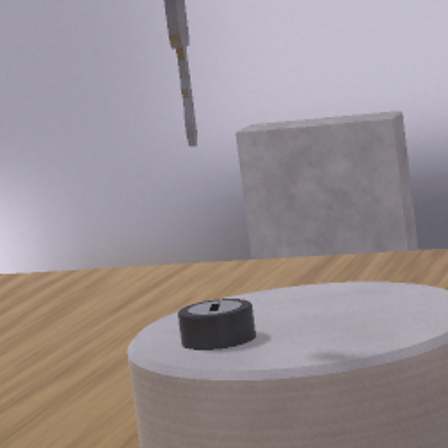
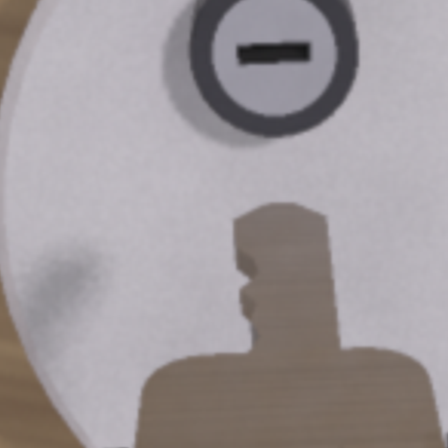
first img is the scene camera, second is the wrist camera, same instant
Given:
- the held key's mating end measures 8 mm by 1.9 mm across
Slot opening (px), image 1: (214,307)
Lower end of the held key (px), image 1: (193,146)
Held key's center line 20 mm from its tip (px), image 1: (183,68)
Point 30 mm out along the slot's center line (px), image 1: (200,193)
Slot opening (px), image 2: (274,53)
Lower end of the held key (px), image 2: (279,213)
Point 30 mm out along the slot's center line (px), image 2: (278,158)
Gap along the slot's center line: 42 mm
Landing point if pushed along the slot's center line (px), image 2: (273,52)
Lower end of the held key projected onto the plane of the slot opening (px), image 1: (214,307)
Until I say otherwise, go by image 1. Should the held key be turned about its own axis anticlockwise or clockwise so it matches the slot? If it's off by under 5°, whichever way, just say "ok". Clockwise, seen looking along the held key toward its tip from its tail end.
ok
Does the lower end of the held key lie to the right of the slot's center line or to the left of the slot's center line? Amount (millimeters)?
0 mm
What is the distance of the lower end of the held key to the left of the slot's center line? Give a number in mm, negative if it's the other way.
0
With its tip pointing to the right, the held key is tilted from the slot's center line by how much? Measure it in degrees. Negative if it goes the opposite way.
0
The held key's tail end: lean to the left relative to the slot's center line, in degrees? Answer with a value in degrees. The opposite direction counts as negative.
0
